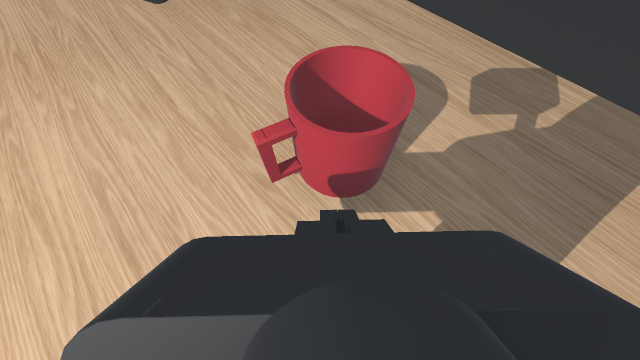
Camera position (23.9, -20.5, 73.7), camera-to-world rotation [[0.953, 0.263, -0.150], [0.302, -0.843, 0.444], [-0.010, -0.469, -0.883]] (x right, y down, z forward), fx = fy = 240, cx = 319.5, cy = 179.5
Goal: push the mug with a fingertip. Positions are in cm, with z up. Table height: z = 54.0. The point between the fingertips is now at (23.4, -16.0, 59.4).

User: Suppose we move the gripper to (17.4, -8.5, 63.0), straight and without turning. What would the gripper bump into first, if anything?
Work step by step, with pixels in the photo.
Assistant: Path of the gripper's tip: (337, 226) to (282, 76)
Height above the table: 5.4 cm to 9.0 cm
After 4.3 cm, a finger hits the mug at (329, 143).
Answer: The mug

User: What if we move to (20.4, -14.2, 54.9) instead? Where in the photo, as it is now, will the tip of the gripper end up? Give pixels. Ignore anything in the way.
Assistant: (305, 211)

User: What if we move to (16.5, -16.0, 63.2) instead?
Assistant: (210, 164)

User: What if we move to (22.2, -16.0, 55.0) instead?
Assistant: (318, 238)

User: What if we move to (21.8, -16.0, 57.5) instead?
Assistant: (312, 227)
